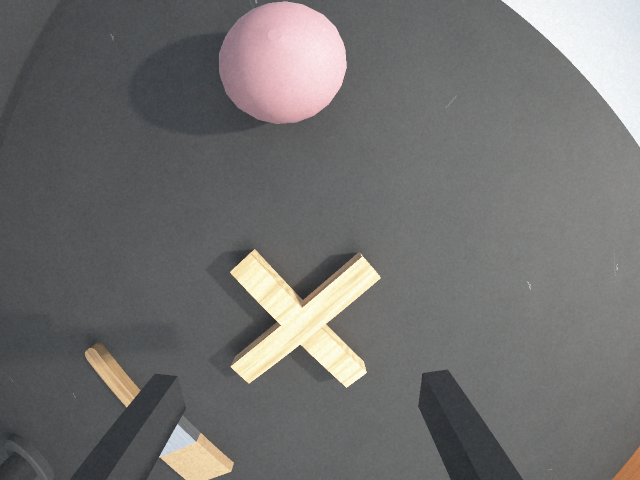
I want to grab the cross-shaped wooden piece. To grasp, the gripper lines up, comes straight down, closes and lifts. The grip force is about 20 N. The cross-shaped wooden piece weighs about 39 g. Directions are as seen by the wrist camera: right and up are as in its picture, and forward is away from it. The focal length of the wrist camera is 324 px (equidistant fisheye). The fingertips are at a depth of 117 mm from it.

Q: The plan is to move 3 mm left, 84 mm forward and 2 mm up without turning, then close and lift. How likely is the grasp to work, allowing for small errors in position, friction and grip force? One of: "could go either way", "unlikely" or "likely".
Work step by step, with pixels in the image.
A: Open fingertips: [228, 332] and [377, 328]
Their height above the table: 22 mm
Way in: clear.
Between the pads: nothing. They close 6 mm short of it.
Answer: unlikely

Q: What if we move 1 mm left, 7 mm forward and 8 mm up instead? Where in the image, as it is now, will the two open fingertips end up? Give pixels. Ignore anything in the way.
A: [185, 367] and [413, 364]

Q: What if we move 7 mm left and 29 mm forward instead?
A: [193, 365] and [388, 363]

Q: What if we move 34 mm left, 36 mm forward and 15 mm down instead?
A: [156, 380] and [331, 386]
